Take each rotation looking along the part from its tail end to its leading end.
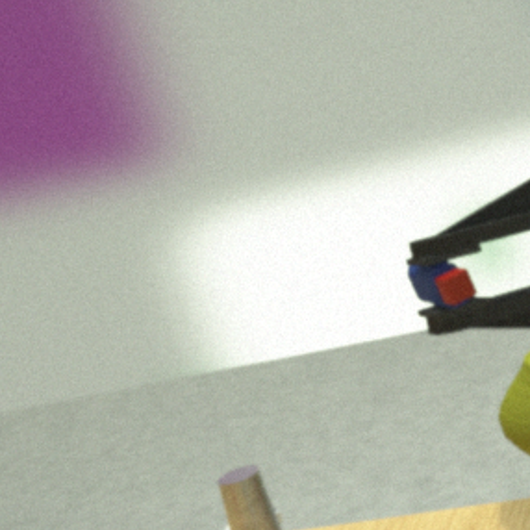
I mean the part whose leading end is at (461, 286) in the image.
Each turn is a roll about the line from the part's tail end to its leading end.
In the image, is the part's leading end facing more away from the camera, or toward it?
Toward
